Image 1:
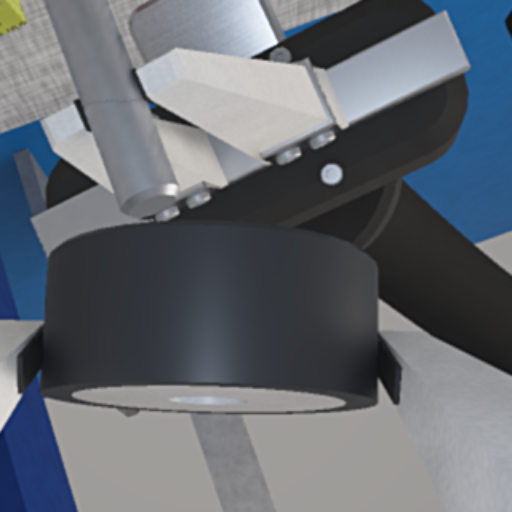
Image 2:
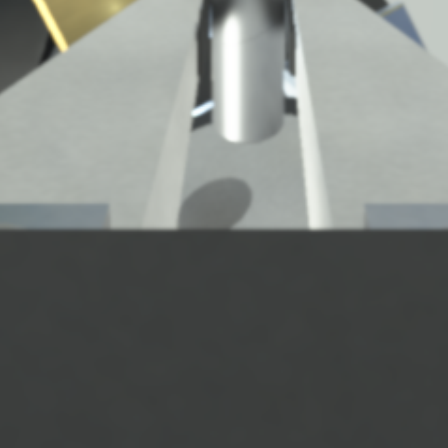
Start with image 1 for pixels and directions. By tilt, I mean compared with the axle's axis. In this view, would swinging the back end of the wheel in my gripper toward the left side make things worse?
Yes
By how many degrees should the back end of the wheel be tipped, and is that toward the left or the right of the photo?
22°, toward the right.
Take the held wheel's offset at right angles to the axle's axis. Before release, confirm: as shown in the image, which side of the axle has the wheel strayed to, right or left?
Right
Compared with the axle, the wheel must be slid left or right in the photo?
Left
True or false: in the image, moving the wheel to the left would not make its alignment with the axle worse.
True
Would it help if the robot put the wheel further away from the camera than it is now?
No
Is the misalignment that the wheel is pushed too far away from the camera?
Yes
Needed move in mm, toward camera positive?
0.9 mm
